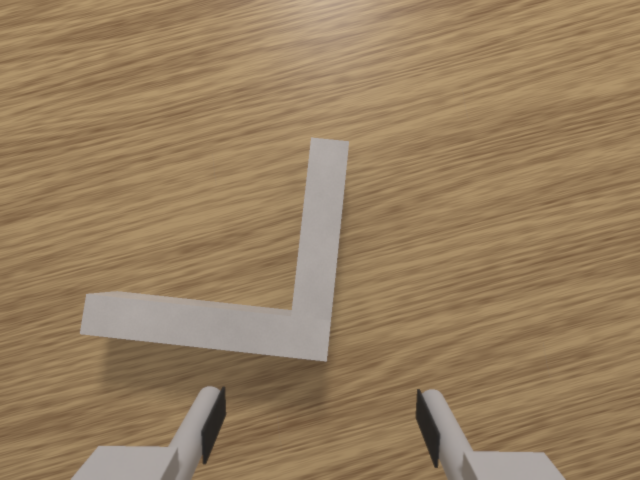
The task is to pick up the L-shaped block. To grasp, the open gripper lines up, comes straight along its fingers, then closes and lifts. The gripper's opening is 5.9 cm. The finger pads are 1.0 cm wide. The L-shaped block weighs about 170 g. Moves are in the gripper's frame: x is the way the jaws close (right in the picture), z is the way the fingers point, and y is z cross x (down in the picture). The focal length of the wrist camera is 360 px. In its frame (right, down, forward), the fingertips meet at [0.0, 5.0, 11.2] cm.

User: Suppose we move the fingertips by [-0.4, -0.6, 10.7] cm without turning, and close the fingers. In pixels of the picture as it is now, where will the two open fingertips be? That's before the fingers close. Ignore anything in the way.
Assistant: [265, 282] and [364, 283]

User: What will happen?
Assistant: It's held firmly, and lifts cleanly.

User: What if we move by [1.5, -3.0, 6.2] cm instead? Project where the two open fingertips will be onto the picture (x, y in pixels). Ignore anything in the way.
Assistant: [290, 262] and [417, 263]

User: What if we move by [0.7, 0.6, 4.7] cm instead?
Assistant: [270, 348] and [403, 350]

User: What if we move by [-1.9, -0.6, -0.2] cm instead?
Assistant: [158, 387] and [354, 389]
